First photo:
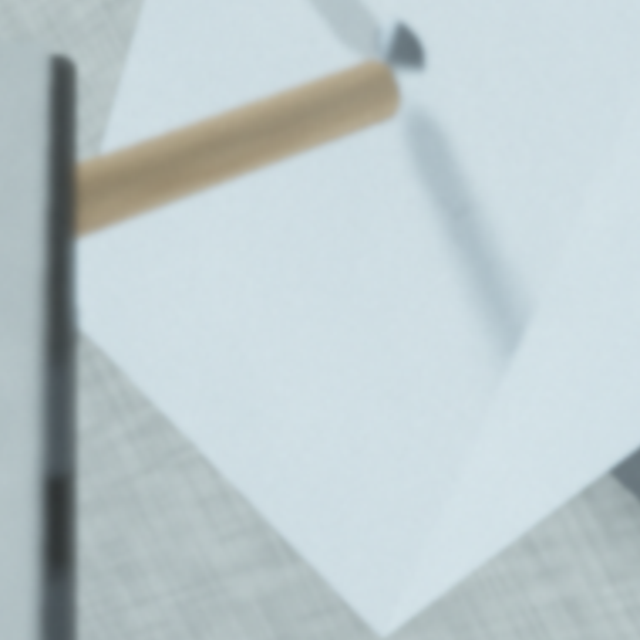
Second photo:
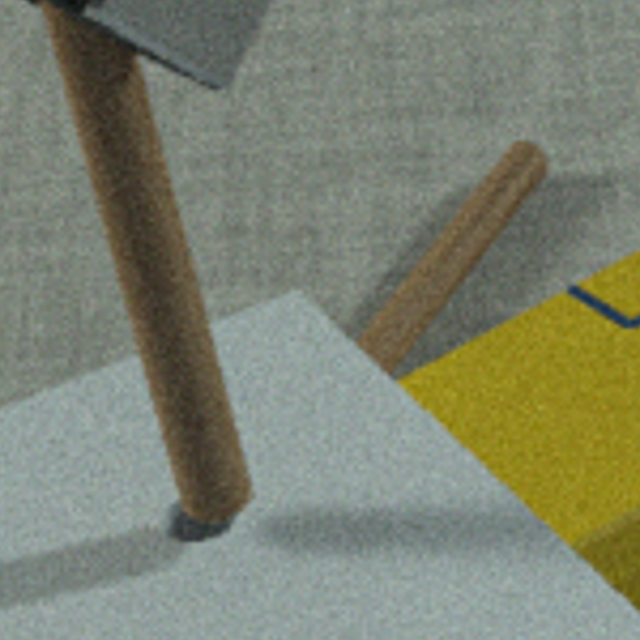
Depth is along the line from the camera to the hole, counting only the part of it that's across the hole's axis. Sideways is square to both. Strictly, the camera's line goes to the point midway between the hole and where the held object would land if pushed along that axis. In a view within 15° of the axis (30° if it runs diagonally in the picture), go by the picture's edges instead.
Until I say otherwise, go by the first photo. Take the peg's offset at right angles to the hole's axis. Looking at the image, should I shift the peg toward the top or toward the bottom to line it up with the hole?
Shift it toward the top of the image.
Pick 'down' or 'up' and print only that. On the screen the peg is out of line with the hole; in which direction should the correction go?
up
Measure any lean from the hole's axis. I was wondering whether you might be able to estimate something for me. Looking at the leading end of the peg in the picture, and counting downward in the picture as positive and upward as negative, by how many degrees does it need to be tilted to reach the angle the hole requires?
-5°
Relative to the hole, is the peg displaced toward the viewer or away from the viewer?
Away from the viewer
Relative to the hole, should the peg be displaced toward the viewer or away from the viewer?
Toward the viewer
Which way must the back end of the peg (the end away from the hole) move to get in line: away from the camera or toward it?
Away from the camera
